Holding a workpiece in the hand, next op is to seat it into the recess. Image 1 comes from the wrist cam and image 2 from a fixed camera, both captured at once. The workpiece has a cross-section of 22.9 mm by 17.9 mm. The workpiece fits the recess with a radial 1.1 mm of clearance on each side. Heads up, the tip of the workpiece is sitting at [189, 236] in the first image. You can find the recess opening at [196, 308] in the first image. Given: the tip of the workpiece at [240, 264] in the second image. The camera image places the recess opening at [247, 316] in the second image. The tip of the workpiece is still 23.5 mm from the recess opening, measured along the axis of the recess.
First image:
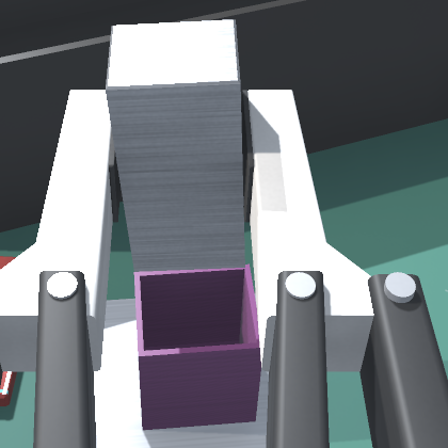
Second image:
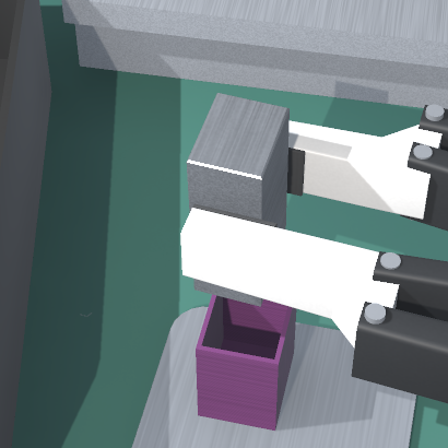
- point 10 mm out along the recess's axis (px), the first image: [196, 281]
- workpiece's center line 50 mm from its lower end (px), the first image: [173, 57]
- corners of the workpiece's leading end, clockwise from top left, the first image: [139, 208], [238, 204], [243, 267], [136, 271]
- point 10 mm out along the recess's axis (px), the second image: [248, 293]
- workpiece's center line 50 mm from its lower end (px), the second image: [238, 137]
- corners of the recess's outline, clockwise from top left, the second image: [222, 274], [292, 287], [274, 359], [201, 345]
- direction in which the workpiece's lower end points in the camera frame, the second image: [0.01, 0.66, 0.75]
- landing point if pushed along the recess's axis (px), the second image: [240, 319]
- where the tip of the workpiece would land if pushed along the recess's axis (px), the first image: [188, 302]

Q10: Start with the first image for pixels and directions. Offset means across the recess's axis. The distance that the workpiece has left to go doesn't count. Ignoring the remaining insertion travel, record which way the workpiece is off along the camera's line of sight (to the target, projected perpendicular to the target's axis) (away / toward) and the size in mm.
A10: Away, 1.6 mm

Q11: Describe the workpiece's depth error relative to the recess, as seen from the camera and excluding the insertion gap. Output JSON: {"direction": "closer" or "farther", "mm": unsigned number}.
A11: {"direction": "farther", "mm": 1.6}

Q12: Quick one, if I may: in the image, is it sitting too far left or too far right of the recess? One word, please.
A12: left

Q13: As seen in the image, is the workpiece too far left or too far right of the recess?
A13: Too far left

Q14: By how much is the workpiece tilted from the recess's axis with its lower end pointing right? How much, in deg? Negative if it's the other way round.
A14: 4

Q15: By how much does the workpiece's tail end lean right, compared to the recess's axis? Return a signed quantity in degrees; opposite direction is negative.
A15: -4

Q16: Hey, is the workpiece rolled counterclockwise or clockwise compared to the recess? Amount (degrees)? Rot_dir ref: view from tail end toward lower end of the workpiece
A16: clockwise, 5°

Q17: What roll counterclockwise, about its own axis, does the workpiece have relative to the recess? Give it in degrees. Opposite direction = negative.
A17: -5

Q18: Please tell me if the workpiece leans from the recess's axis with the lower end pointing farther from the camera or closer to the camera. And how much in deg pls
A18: 0°
